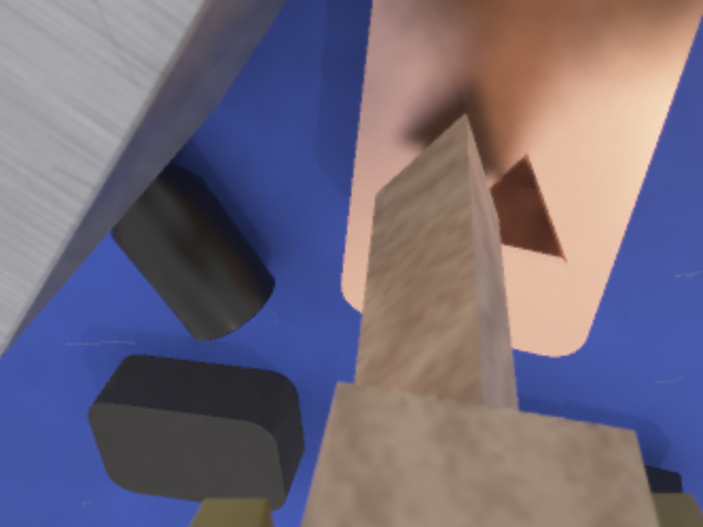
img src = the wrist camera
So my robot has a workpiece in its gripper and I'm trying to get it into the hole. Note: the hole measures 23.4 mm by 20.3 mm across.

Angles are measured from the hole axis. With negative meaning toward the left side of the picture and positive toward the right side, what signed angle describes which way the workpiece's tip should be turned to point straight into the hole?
+9°
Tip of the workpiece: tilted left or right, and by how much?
Left by 9°
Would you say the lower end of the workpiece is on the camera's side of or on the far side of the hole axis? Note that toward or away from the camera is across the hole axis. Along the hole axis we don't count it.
Camera's side
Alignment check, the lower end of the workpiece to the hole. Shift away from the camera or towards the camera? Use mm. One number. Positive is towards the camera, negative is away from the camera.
-11.6
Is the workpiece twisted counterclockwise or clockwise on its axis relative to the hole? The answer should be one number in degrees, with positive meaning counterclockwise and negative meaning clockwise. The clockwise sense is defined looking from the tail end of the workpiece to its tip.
-5
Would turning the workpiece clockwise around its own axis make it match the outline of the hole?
No
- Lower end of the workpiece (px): (446, 176)
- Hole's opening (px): (510, 220)
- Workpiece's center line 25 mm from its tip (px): (448, 268)
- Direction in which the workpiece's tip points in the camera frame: [-0.01, -0.56, 0.83]
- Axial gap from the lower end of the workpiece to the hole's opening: 7.6 mm
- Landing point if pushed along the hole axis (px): (452, 154)
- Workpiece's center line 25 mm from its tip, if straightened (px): (421, 264)
